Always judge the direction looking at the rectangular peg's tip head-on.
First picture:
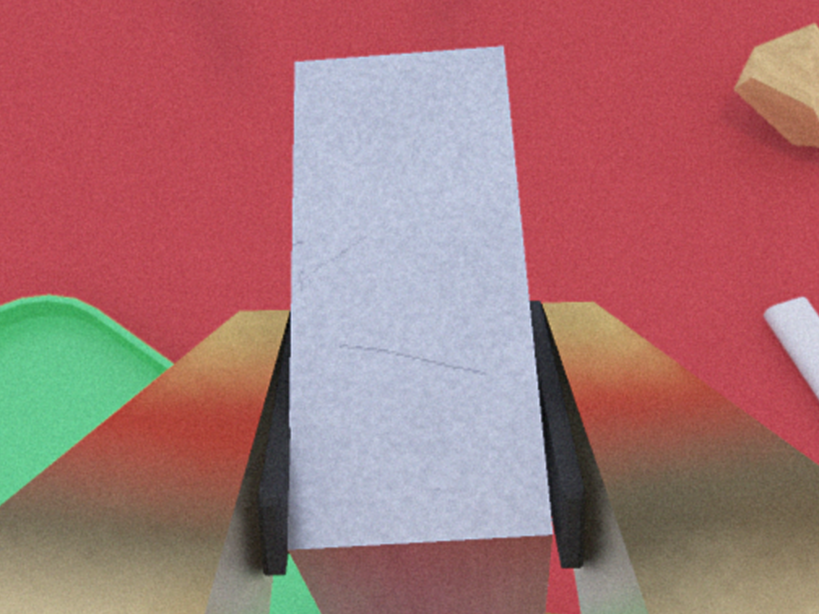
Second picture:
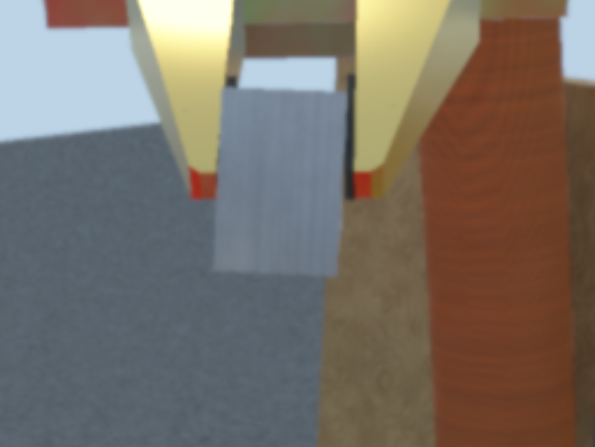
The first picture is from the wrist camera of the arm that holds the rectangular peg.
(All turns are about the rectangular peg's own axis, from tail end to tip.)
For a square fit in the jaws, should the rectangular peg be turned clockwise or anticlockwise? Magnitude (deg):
Anticlockwise, 3°
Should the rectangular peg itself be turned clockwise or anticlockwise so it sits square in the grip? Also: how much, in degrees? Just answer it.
Anticlockwise, 3°
